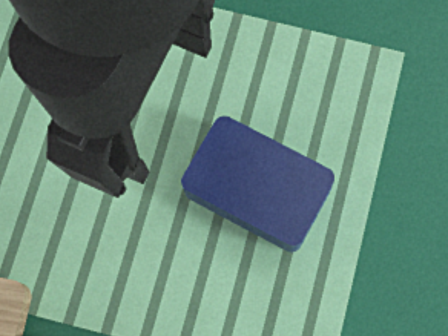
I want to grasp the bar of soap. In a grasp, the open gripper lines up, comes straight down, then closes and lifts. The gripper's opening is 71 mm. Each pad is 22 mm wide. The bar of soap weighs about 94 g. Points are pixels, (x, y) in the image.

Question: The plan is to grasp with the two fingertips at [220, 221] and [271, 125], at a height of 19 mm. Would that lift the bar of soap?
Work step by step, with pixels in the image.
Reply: Way in: clear.
The fingers overlap it by 6 mm from their tips.
Width at the pads: 55 mm
Once gripped, the pads press on it head-on.
Weight: about 94 g
Center of mass: [258, 184], 9 mm horizontally from the middle of where it's gripped
The pads can hold that.
Answer: Yes.
